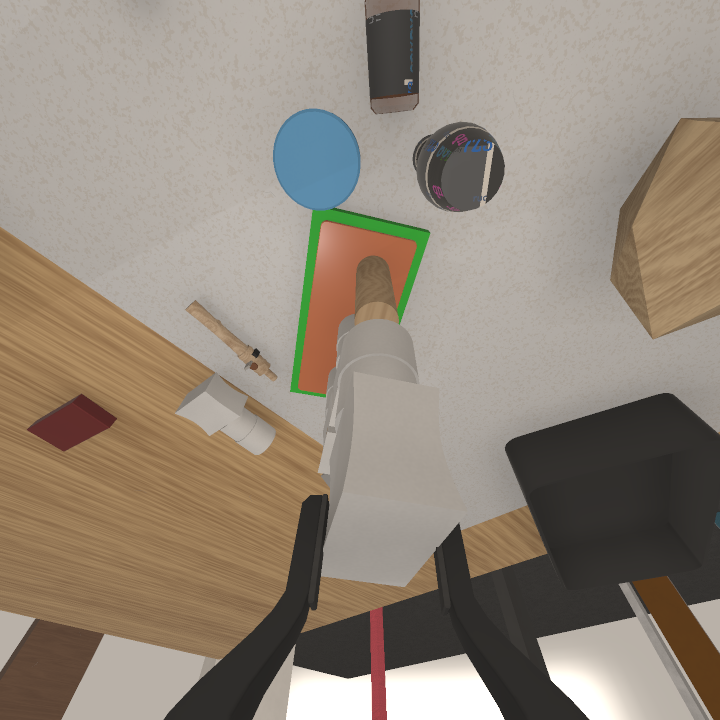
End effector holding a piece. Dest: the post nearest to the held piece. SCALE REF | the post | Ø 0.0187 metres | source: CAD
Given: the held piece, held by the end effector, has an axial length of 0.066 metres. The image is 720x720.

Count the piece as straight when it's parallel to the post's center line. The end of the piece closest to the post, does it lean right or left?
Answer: It leans right.
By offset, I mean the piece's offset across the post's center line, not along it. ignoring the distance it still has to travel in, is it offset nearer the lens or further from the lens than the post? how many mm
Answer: nearer the lens, 2.9 mm
